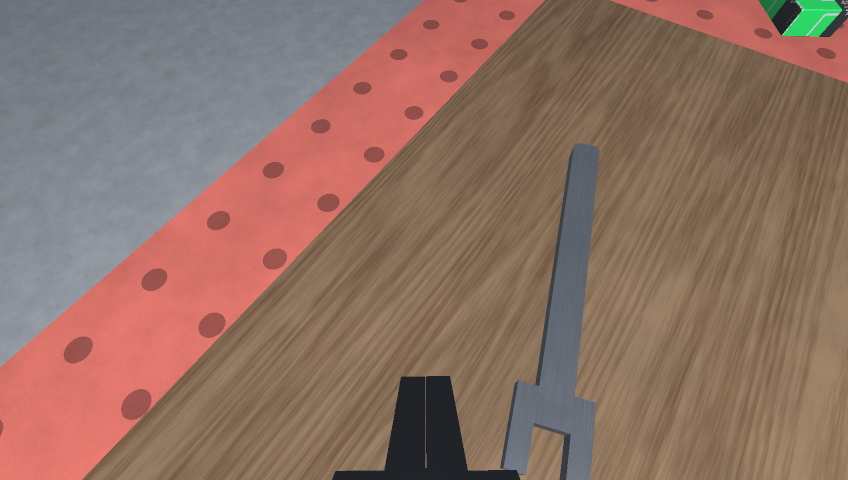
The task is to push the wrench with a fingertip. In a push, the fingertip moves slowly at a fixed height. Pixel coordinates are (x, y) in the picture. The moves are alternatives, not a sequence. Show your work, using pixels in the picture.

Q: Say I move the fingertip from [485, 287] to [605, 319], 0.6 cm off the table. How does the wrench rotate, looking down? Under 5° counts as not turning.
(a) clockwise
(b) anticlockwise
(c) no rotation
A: Center of mass: [566, 295]
Looking along the push, its line passes 0.9 cm right of the center of mass.
Pushing on the right turns it counterclockwise.
Answer: b

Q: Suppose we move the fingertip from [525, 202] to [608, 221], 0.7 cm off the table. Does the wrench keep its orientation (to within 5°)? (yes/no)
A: Center of mass: [566, 295]
Looking along the push, its line passes 5.8 cm left of the center of mass.
Pushing on the left turns it clockwise.
Answer: no
